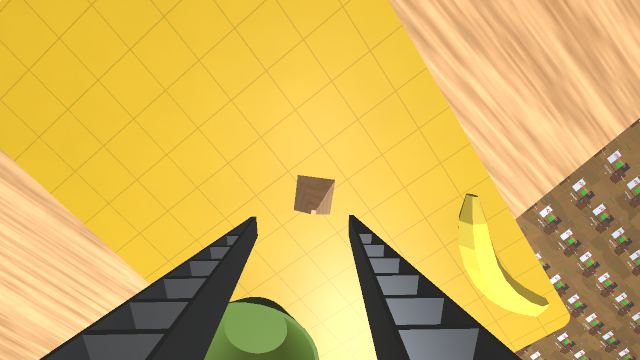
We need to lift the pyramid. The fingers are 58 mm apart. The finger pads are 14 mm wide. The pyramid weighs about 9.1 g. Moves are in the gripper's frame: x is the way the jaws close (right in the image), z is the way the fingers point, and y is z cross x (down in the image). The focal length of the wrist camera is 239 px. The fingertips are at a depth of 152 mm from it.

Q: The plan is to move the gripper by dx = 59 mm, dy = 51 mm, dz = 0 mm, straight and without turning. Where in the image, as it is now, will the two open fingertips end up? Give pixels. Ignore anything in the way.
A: (348, 292) and (431, 291)

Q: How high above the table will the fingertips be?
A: 60 mm

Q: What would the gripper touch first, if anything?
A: Nothing

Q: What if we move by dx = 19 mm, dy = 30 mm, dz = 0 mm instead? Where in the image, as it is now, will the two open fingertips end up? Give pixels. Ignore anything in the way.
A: (288, 267) and (375, 266)

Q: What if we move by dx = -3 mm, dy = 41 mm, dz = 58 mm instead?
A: (273, 239) and (336, 238)

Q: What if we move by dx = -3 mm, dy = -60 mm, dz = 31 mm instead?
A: (256, 127) and (339, 126)

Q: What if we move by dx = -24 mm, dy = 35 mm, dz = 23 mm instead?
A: (236, 255) and (312, 254)
